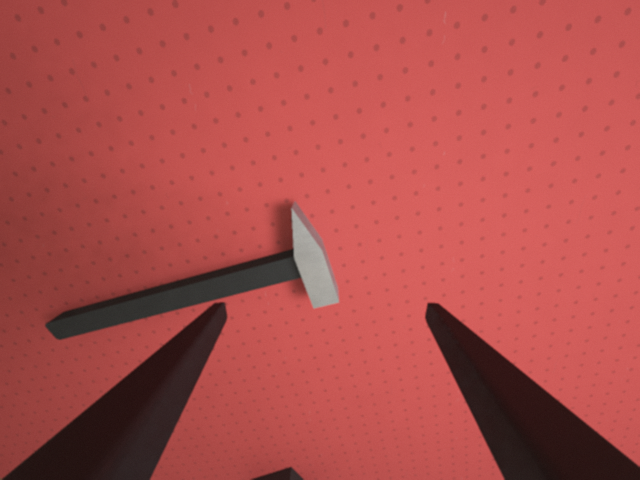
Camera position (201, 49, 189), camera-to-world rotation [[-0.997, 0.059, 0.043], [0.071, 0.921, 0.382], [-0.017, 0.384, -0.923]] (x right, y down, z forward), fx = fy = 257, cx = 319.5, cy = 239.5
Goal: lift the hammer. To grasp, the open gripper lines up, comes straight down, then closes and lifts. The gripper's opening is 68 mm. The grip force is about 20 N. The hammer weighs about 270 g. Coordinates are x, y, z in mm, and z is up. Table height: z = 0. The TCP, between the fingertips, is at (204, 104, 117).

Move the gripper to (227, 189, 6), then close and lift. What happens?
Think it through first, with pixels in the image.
Open fingertips: (265, 309) and (343, 309)
Their height above the table: 6 mm
Way in: clear.
Between the pads: nothing. They close 9 mm to the side of it.
Answer: The fingers miss it, and close on air.
